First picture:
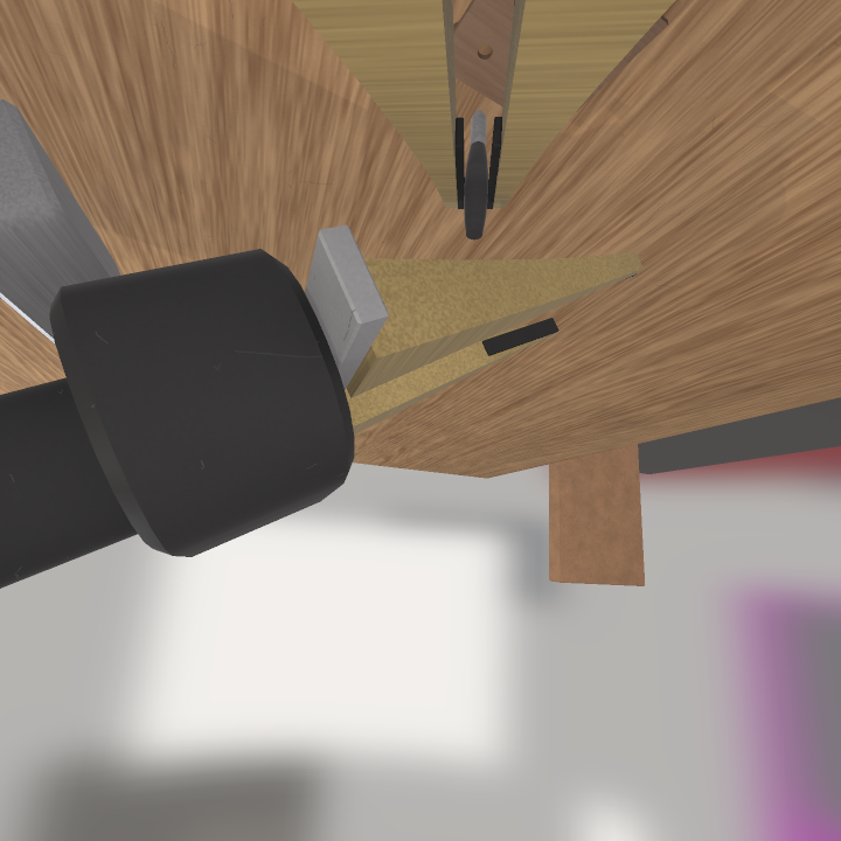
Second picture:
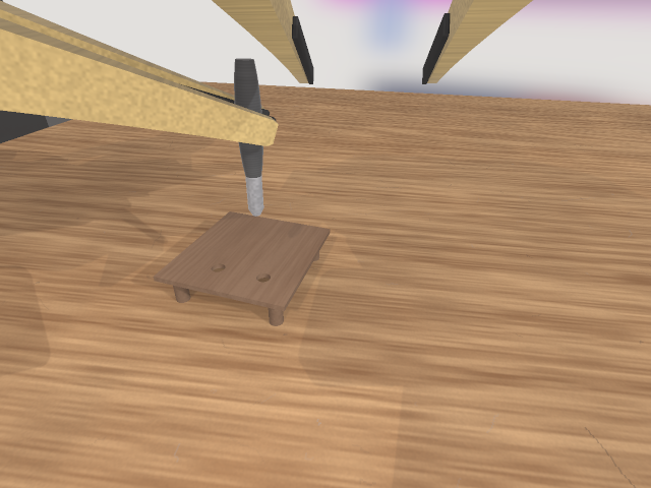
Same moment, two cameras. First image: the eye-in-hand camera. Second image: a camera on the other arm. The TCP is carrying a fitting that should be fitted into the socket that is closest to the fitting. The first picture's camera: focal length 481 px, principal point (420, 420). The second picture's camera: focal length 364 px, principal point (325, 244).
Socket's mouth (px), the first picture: (485, 52)
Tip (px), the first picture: (479, 113)
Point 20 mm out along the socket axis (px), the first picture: (483, 102)
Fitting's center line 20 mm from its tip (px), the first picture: (477, 168)
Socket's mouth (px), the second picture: (263, 277)
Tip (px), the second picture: (256, 214)
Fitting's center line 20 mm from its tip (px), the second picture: (251, 149)
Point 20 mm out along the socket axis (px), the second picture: (259, 226)
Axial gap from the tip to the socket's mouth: 25.0 mm
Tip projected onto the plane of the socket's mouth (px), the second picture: (261, 279)
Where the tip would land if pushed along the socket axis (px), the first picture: (481, 49)

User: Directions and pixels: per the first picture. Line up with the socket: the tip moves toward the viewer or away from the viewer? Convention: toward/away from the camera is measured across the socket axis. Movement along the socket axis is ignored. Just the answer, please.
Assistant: Away

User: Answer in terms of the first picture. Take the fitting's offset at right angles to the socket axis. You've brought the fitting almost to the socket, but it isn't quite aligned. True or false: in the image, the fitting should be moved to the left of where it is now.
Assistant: False

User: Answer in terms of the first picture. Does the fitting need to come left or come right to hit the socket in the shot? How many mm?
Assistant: Right, 1.1 mm
